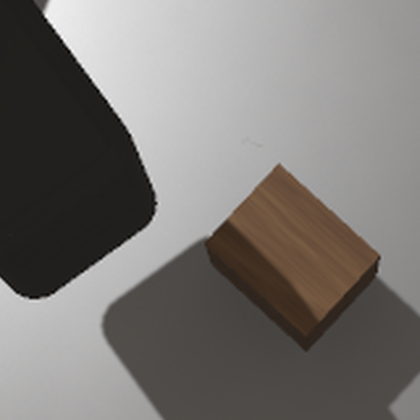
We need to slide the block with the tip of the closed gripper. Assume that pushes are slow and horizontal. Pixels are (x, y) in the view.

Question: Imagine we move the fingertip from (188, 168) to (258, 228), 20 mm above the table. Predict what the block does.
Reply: It slides along with almost no turn.
